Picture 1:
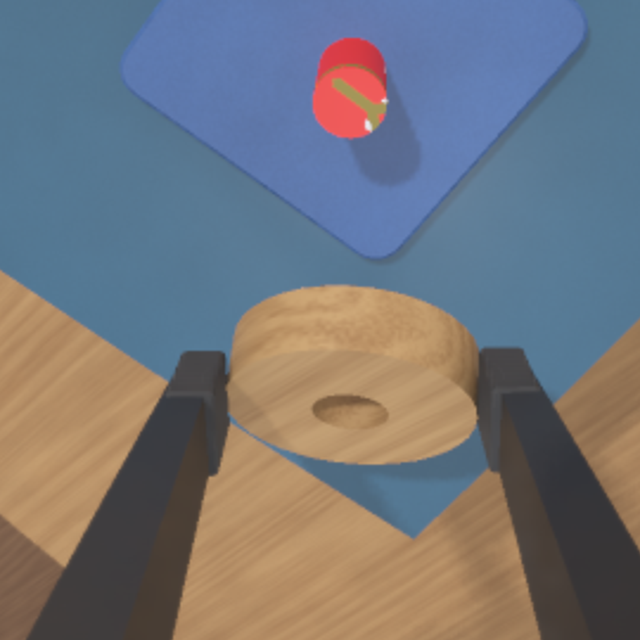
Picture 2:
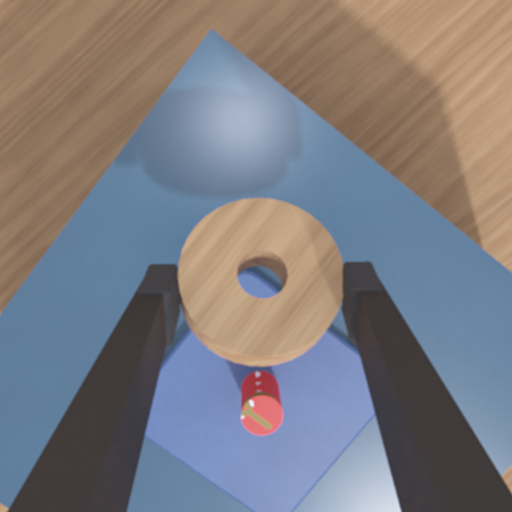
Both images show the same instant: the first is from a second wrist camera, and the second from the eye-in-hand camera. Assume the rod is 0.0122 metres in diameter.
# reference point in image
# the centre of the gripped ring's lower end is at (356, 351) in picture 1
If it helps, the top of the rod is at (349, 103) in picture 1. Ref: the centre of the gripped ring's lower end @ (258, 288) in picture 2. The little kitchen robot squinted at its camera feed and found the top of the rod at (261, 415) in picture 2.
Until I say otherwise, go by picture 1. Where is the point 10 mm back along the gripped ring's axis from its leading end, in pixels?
(351, 403)

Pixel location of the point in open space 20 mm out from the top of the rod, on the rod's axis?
(346, 141)

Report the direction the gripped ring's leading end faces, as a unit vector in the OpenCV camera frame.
[0.09, -0.87, 0.49]

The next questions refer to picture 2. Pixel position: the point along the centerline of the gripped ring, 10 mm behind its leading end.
(261, 276)

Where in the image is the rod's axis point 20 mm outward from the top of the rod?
(264, 445)

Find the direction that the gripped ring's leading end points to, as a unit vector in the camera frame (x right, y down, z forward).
[-0.10, 0.34, 0.93]

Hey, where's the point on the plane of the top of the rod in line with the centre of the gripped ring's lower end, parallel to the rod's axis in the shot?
(257, 279)

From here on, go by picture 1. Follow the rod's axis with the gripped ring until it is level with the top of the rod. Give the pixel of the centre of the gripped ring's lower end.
(357, 321)

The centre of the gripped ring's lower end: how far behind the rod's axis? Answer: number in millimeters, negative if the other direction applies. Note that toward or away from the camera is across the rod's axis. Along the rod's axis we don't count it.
40.5

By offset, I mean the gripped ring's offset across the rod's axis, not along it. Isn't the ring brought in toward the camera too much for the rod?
No

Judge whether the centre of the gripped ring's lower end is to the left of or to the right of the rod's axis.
Right

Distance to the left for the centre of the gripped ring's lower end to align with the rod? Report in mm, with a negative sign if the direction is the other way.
3.0

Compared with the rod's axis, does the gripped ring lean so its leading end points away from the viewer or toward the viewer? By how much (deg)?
31° toward

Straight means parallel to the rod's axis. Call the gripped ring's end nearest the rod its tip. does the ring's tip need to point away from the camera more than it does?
yes

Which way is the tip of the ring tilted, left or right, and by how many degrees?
Right, 3 degrees
